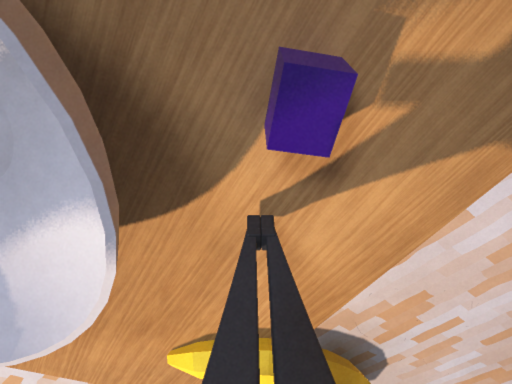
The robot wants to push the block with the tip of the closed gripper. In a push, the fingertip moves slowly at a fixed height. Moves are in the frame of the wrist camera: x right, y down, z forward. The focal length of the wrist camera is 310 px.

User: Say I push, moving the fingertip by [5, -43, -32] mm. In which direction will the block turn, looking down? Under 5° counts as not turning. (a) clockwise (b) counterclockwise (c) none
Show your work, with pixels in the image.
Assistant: The push goes from [260, 222] to [274, 123].
In the image, it goes mostly up.
The center of mass is at [304, 102]. Projected to the push's height, it's at [302, 98].
The push's line passes left of the center of mass.
Pushing up, left of the center of mass, turns it clockwise.
Answer: a

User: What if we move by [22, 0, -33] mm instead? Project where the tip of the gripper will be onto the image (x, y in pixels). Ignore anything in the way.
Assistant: [317, 230]
